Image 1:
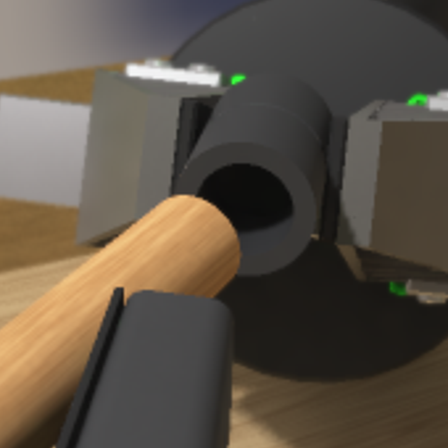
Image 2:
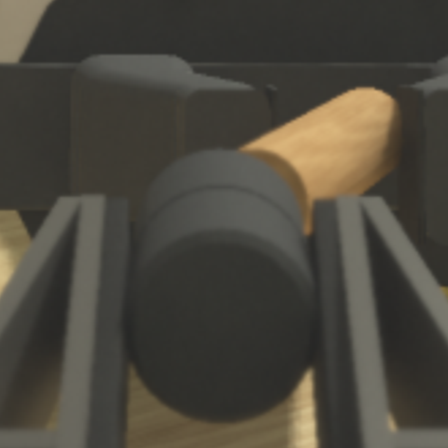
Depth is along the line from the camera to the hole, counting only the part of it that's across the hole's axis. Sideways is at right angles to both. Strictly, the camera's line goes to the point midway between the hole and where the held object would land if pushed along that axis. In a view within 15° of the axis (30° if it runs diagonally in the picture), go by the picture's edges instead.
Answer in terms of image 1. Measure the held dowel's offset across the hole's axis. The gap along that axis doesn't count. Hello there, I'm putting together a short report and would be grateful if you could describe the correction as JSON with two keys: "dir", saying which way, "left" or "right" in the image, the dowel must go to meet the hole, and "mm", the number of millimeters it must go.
{"dir": "right", "mm": 3}
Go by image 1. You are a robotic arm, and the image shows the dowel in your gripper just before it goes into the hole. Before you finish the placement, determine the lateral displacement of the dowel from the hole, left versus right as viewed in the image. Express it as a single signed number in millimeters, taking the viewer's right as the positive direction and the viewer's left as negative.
-3 mm
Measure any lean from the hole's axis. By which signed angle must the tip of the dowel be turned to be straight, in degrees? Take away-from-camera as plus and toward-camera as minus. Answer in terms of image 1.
+10°
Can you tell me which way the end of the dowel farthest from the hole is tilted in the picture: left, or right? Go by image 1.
Left
